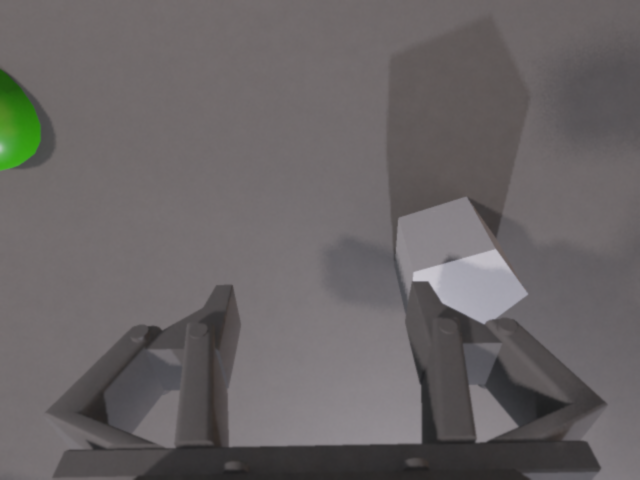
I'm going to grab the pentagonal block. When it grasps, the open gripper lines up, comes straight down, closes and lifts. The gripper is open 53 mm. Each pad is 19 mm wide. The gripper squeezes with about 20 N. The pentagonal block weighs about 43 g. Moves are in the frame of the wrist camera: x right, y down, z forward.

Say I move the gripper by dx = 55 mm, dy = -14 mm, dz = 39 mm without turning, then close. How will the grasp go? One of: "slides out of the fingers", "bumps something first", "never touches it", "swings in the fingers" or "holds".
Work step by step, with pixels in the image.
Open fingertips: (393, 255) and (523, 252)
Their height above the table: 15 mm
Way in: clear.
The fingers overlap it by 18 mm from their tips.
Width at the pads: 44 mm
Once gripped, the pads press on it head-on.
Weight: about 43 g
Center of mass: (451, 267), 6 mm horizontally from the middle of where it's gripped
The pads can hold that.
Answer: holds

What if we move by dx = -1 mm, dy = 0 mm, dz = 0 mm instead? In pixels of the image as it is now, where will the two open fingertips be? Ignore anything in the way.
(232, 306) and (403, 302)

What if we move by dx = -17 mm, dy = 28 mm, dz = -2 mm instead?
(181, 399) and (354, 396)

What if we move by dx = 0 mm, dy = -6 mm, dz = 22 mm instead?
(249, 278) and (394, 275)
